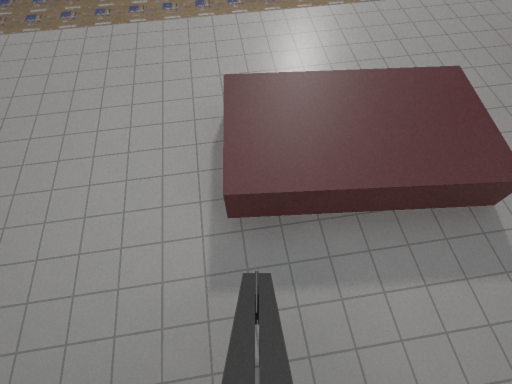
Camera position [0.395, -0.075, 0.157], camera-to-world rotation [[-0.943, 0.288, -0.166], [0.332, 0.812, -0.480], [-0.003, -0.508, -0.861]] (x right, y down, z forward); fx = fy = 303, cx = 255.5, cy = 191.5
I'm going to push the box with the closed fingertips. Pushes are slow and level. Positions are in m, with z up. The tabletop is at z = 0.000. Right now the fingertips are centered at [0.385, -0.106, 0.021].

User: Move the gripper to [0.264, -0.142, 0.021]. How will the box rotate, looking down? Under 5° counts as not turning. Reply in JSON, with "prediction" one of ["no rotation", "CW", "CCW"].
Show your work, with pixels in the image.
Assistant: The push goes from [256, 285] to [436, 152].
In the image, it goes mostly right.
The center of mass is at [351, 136]. Projected to the push's height, it's at [355, 128].
The push's line passes below the center of mass.
Pushing right, below the center of mass, turns it counterclockwise.
Answer: {"prediction": "CCW"}

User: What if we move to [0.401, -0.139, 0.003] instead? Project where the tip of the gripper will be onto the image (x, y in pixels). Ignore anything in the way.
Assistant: [207, 244]

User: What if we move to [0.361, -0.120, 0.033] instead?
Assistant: [297, 228]

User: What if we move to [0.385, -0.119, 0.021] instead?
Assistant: [247, 258]

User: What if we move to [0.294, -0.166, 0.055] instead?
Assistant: [391, 88]
